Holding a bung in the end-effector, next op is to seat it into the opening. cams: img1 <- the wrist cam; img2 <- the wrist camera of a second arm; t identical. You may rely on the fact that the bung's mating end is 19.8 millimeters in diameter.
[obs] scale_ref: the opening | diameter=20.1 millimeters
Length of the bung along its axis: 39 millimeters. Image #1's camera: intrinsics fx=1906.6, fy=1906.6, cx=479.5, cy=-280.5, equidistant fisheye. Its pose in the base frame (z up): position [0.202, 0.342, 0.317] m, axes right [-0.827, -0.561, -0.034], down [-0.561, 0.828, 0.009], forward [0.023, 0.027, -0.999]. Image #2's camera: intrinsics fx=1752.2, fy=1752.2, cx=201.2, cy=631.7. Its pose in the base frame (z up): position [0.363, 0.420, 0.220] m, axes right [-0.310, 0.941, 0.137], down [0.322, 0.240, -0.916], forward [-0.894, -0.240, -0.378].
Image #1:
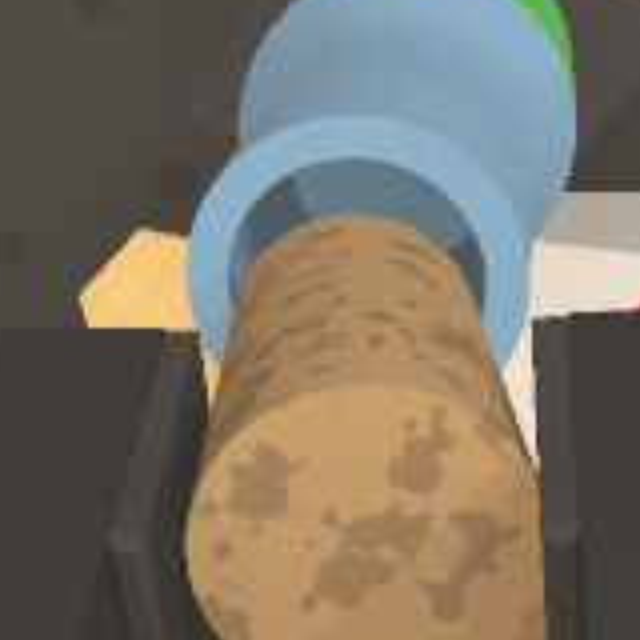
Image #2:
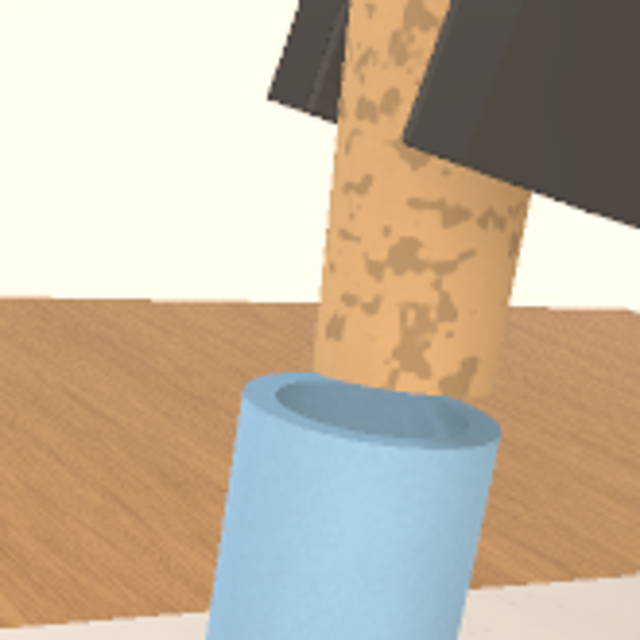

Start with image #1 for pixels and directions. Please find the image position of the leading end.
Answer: (354, 328)

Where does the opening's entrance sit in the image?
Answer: (356, 282)

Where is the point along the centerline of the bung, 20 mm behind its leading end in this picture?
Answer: (361, 428)

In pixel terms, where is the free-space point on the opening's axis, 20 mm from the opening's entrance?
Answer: (327, 369)

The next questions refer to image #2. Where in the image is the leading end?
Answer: (401, 380)

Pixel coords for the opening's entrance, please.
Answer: (371, 408)

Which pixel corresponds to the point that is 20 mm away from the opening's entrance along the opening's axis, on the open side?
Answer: (407, 213)

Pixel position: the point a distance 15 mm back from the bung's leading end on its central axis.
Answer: (424, 232)

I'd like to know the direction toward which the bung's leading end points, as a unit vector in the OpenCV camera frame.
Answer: [-0.12, 0.96, 0.27]

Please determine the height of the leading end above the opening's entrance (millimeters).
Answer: 3.1

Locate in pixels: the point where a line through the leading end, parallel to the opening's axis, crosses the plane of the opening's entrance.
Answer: (396, 409)

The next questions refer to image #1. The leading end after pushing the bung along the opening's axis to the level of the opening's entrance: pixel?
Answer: (358, 316)

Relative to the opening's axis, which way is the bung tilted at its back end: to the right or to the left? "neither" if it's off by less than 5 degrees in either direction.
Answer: right

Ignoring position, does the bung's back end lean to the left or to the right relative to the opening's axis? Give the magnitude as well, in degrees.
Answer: 7 degrees right

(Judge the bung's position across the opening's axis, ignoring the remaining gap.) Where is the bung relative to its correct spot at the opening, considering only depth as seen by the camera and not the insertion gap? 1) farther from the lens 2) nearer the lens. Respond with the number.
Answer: 1

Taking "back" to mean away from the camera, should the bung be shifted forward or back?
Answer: forward

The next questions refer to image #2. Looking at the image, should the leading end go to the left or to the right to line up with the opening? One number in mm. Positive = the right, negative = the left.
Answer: -2.5

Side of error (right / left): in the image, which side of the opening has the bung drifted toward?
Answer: Right
